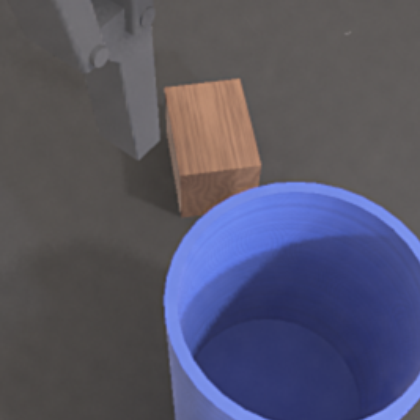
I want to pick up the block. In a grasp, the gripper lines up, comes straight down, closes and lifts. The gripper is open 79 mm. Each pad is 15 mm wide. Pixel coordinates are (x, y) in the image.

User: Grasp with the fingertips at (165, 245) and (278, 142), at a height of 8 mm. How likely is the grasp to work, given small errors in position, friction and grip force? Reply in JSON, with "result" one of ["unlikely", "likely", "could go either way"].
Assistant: {"result": "could go either way"}
